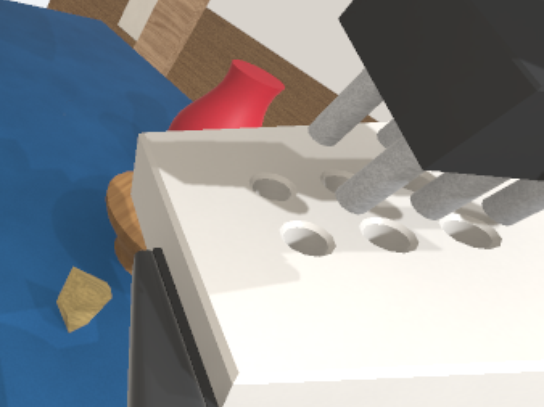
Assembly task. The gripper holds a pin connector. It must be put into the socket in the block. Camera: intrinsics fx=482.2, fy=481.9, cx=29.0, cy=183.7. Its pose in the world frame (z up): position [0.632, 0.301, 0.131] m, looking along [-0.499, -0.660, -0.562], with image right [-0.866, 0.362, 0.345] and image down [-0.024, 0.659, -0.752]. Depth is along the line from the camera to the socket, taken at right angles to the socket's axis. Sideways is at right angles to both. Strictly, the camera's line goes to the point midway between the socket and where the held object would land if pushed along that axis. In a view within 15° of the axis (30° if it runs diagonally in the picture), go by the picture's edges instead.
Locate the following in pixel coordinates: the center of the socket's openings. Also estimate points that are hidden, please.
(365, 207)

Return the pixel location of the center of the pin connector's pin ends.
(408, 172)

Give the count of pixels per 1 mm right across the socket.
7.6

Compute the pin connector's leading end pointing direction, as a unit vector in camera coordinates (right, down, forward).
[-0.15, 0.55, 0.82]

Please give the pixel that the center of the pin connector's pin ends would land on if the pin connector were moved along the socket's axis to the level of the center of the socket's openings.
(391, 200)

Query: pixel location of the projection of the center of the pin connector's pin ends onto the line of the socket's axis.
(380, 179)

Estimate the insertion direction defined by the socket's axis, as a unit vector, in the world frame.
[-0.36, 0.11, -0.93]

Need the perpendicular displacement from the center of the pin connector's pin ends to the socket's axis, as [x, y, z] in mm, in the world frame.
[4.8, -0.4, -1.9]

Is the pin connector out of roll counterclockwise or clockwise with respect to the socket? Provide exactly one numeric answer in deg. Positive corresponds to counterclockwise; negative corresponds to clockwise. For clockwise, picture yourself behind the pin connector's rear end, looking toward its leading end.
0

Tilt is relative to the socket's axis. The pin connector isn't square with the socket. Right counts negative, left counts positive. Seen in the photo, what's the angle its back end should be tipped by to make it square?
19°

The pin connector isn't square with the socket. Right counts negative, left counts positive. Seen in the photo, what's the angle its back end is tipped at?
-19°

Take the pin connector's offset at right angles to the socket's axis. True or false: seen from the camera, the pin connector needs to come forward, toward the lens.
True

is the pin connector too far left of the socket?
no

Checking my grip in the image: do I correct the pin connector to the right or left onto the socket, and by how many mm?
Left, 2.6 mm

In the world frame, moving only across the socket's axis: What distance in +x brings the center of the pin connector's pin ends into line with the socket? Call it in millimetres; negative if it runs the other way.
4.8

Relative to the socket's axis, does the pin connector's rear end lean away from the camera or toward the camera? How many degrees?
Toward, 6°

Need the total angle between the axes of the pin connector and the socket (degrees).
20°
